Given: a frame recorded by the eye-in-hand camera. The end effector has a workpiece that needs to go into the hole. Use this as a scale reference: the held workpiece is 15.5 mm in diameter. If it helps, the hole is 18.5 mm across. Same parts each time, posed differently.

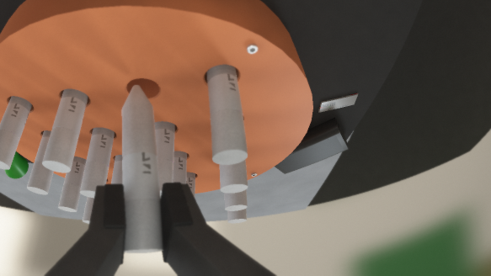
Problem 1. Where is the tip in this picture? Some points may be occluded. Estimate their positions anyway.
(136, 87)

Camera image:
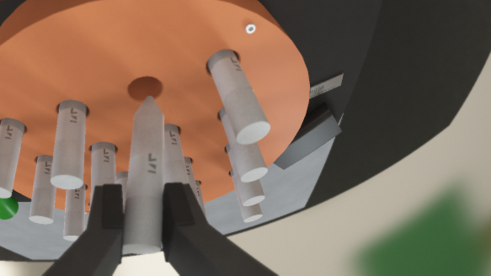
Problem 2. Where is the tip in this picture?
(149, 98)

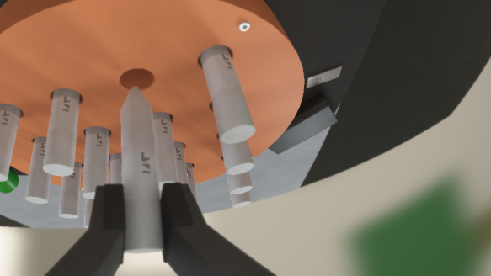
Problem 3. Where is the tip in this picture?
(135, 88)

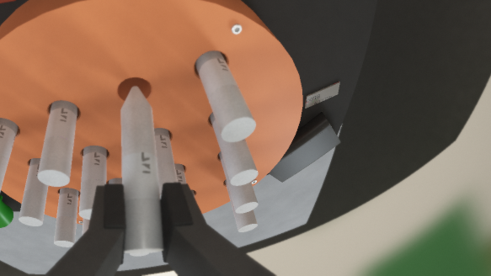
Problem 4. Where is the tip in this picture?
(135, 88)

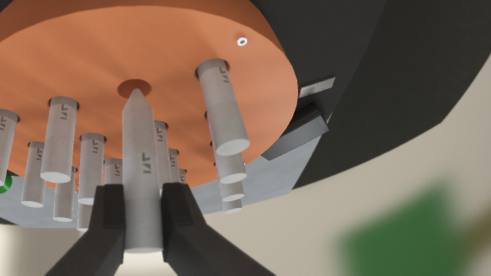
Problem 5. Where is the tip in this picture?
(136, 90)

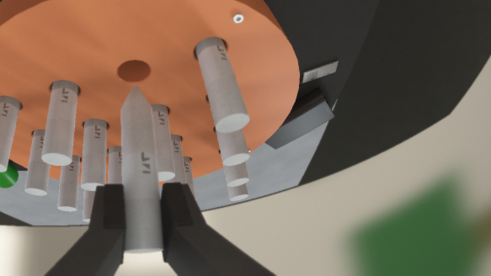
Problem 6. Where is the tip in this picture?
(135, 88)

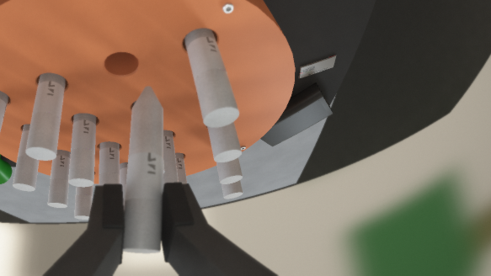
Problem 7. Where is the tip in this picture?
(148, 88)

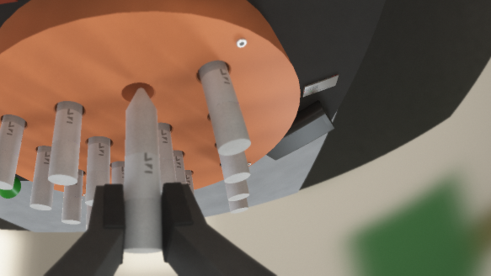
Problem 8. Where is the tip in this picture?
(140, 90)
